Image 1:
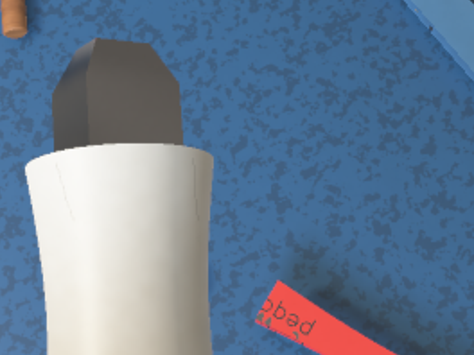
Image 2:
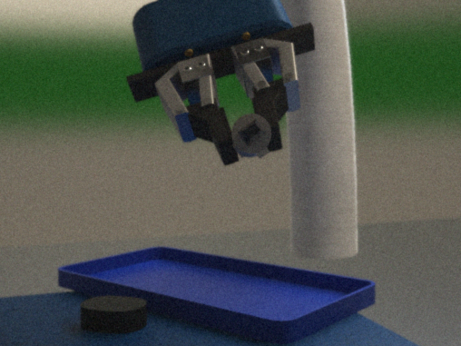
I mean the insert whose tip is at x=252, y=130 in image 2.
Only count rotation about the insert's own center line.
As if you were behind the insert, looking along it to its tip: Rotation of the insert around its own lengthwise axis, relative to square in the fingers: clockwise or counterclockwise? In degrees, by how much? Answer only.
21 degrees clockwise

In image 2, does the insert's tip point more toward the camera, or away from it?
Toward

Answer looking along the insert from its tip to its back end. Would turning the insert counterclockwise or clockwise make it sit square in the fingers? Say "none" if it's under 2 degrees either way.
Clockwise
